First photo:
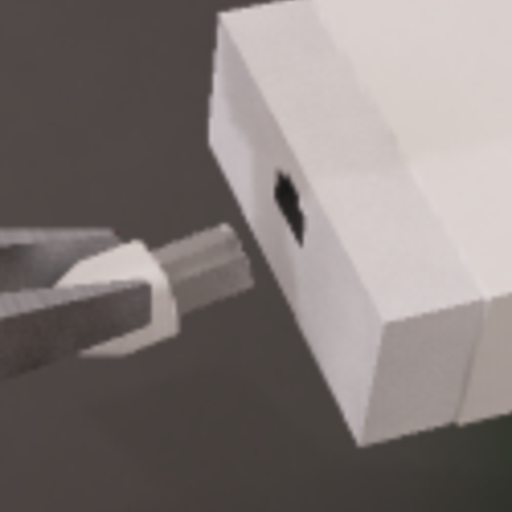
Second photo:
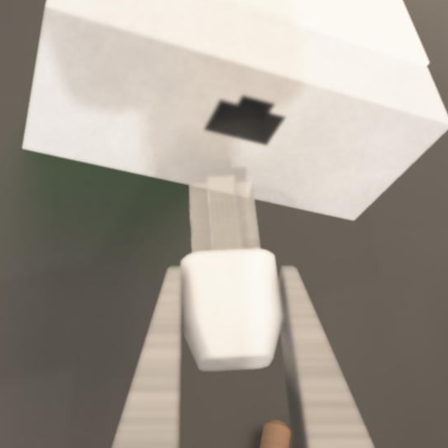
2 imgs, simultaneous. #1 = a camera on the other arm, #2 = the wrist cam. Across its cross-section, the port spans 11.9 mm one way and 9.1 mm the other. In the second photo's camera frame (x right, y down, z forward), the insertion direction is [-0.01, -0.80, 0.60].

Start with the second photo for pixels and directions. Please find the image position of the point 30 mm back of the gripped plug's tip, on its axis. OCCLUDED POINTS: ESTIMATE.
(234, 350)

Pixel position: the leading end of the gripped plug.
(219, 191)

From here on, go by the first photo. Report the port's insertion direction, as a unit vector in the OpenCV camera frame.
[0.94, -0.19, 0.27]

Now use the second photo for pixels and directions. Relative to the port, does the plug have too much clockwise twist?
No.

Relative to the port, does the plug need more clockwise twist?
Yes.

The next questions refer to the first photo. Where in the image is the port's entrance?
(289, 207)

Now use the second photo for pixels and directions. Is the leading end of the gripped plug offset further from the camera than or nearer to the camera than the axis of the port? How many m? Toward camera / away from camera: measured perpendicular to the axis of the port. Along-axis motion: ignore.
further, 0.0091 m

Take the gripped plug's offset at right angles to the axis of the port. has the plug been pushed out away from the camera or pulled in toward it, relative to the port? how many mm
pushed out away from the camera, 9.1 mm

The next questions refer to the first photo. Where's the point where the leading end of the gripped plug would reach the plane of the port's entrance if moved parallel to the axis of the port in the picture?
(282, 244)

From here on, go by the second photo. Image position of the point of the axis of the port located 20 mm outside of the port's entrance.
(253, 210)

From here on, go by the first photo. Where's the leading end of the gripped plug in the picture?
(238, 254)

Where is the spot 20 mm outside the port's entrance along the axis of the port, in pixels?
(178, 232)

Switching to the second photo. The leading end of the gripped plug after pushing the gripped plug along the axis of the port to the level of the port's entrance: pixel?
(217, 158)

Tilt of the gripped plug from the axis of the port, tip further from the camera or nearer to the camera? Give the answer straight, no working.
nearer

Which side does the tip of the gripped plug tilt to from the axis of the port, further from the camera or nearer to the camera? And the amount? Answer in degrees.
nearer, 8 deg

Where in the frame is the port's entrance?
(244, 123)

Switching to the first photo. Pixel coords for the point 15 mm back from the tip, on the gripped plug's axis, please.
(159, 285)

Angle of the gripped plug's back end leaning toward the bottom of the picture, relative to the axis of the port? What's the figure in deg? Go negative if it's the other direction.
8

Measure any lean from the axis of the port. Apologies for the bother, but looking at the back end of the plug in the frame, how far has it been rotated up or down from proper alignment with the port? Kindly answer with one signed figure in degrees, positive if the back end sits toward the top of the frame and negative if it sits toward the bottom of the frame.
-8°
